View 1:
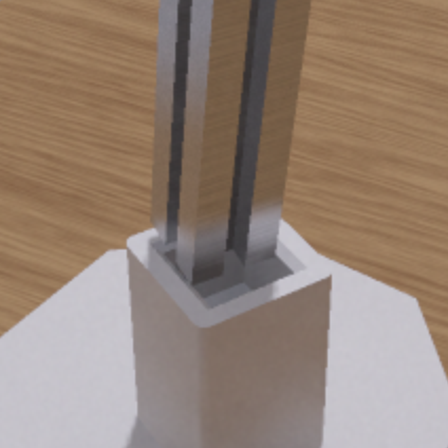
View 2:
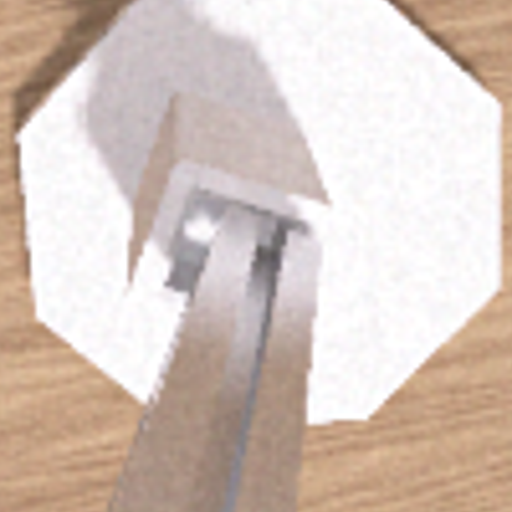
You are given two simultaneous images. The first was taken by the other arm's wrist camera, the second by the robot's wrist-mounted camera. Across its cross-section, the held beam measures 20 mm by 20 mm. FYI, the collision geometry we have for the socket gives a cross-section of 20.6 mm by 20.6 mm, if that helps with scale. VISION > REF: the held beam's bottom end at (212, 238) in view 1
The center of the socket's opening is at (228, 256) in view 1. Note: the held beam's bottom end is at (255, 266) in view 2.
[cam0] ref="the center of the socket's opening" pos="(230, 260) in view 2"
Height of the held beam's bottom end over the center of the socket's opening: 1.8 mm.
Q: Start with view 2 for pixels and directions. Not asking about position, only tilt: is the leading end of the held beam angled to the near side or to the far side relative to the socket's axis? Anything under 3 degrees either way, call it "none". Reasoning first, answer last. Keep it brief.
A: Leading end at (255, 266)
50 mm back along its center line: (231, 364)
If it were straight, that would be at (278, 384)
The difference has a component of 25.1 px to the near side
At about 5.69 px/mm, that's 25.1 / 5.69 = 4.4 mm
Its tail end leans asin(4.4 / 50) = 5° that way, so its leading end points to the far side
So: Far side
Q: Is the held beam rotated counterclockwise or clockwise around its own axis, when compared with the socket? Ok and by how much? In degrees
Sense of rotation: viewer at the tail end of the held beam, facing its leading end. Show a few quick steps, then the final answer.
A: Across its leading end, its midline runs from (208, 245) to (302, 287)
Matched to the socket, that would run from (207, 248) to (304, 285)
So it's rolled about 3° clockwise
So: 3 degrees clockwise
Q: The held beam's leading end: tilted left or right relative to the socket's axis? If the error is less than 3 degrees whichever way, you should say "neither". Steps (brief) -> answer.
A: Leading end at (255, 266)
50 mm back along its center line: (231, 364)
If it were straight, that would be at (278, 384)
The difference has a component of 42.8 px left
At about 6.27 px/mm, that's 42.8 / 6.27 = 6.8 mm
Its tail end leans asin(6.8 / 50) = 8° that way, so its leading end points right
So: Right
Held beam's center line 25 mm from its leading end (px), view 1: (219, 156)
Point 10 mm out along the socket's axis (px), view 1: (228, 219)
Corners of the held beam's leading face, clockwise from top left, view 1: (150, 221), (232, 194), (275, 256), (191, 286)
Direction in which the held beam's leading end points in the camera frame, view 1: [-0.11, 0.69, 0.71]
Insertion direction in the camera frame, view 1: [-0.03, 0.79, 0.61]
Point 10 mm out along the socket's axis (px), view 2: (232, 280)
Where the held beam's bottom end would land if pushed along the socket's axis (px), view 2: (255, 263)
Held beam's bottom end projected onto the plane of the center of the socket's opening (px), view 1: (212, 245)
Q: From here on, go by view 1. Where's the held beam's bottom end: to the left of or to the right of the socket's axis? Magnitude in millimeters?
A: 3.4 mm left
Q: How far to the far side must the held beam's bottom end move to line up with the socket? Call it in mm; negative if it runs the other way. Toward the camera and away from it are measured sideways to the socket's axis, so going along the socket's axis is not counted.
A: -3.7
